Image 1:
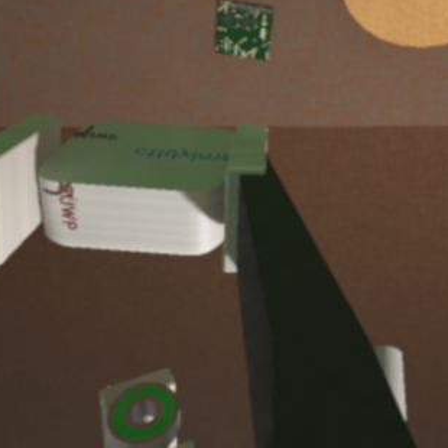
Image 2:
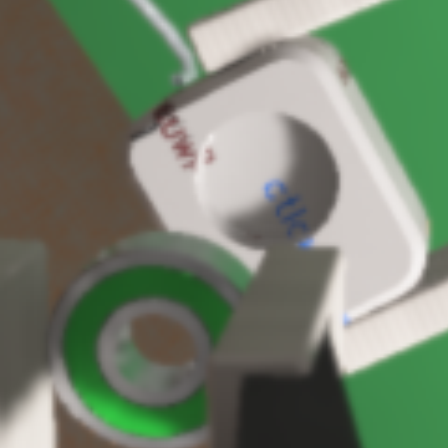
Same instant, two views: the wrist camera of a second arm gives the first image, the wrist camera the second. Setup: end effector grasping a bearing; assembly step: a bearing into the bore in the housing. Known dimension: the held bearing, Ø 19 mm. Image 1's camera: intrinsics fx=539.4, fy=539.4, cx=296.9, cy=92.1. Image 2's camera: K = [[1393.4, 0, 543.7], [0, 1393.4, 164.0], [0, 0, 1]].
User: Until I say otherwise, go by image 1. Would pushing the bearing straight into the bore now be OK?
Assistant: Yes. It's lined up and straight, so guide it straight in.
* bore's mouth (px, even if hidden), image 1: (132, 214)
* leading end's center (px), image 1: (143, 411)
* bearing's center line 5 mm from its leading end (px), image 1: (144, 424)
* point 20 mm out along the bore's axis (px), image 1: (136, 285)
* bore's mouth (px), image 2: (267, 181)
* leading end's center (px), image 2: (169, 329)
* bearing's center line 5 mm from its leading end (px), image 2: (157, 348)
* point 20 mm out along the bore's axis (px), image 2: (243, 218)
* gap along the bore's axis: 61.8 mm
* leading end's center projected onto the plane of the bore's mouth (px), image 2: (267, 181)
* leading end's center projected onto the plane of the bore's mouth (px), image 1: (132, 214)
